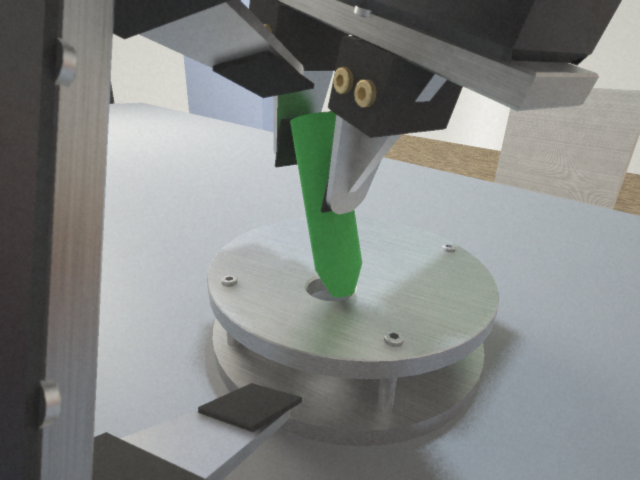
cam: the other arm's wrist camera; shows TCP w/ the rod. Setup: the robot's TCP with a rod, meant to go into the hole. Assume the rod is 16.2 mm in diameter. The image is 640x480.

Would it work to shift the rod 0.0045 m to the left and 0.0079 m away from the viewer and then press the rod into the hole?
Not yet. Swing the rod's tail end 12° to the right and 15° toward the viewer, pivoting on its tip. Then make that move, and guide it straight in.
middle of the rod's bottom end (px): (342, 293)
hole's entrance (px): (330, 286)
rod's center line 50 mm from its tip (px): (319, 145)
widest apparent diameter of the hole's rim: 47 px
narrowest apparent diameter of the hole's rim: 24 px
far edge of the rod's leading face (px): (343, 290)
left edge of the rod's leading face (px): (331, 295)
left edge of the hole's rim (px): (307, 285)
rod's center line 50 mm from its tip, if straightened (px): (352, 145)
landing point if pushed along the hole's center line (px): (342, 299)
